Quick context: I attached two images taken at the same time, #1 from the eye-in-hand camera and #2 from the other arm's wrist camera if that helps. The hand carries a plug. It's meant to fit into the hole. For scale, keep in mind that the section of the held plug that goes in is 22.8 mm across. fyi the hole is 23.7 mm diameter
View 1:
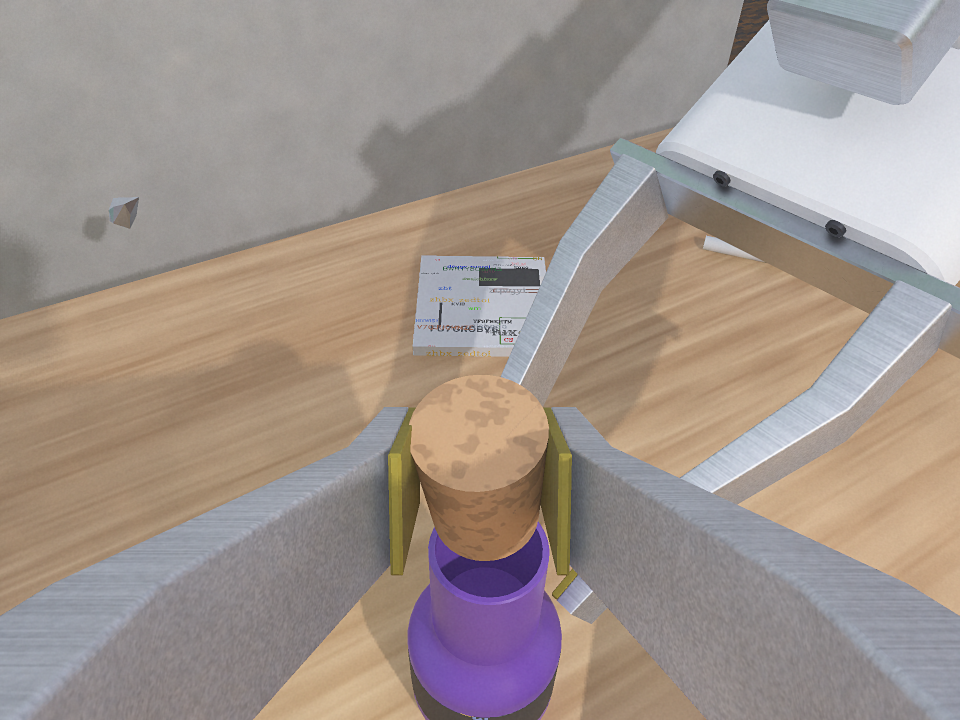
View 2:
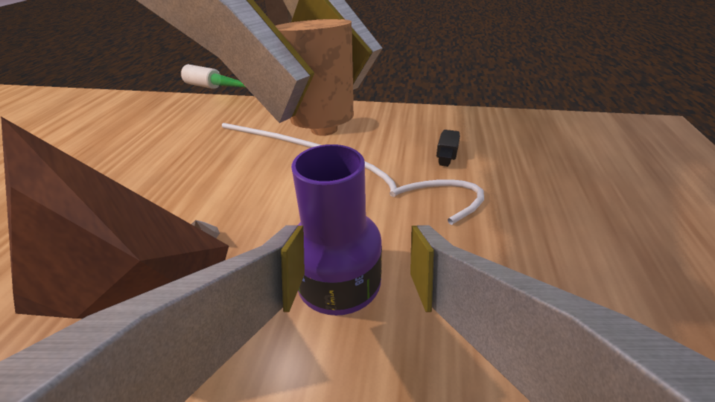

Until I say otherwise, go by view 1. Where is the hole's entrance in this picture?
(488, 547)
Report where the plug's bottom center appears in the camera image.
(485, 510)
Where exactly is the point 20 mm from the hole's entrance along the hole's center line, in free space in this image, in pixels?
(491, 493)
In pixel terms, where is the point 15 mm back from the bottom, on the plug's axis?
(482, 471)
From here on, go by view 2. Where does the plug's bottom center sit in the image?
(322, 117)
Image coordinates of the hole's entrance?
(328, 162)
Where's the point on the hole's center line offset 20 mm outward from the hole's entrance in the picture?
(323, 111)
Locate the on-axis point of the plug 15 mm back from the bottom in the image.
(316, 71)
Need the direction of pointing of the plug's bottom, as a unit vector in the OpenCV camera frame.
[0.06, 0.85, 0.52]
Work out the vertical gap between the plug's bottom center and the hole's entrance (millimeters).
17
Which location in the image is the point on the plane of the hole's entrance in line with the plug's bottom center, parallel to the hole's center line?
(326, 159)
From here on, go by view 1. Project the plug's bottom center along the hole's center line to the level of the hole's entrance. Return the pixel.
(483, 555)
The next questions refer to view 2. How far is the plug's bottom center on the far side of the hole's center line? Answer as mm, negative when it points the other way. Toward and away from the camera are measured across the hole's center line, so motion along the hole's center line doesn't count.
2
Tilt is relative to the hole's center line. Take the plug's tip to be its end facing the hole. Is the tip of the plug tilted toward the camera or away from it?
toward
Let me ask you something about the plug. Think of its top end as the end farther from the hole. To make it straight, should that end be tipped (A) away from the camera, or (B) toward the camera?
B
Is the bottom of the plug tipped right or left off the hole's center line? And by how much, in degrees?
1 deg right
